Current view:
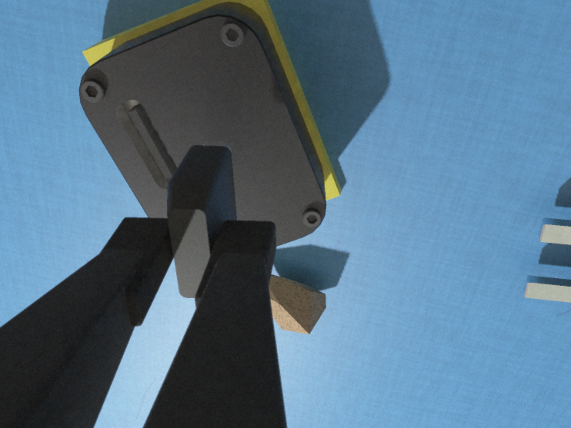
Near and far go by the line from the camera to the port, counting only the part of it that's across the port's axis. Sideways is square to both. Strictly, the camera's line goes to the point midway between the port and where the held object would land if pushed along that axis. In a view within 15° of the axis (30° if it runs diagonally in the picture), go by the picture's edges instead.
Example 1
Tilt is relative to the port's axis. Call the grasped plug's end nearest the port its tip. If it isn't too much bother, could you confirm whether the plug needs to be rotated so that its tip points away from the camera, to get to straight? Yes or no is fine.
Yes
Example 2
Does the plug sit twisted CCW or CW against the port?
It sits twisted 21° CW.
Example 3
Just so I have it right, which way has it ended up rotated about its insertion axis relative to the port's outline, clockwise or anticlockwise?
Clockwise
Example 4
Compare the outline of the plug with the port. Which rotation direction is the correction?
Counterclockwise
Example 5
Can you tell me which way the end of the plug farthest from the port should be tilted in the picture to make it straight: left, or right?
Right
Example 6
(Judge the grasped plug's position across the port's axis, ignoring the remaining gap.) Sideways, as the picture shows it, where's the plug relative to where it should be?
Too far right
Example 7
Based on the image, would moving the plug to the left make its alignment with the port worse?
No
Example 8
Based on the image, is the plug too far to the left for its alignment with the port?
No
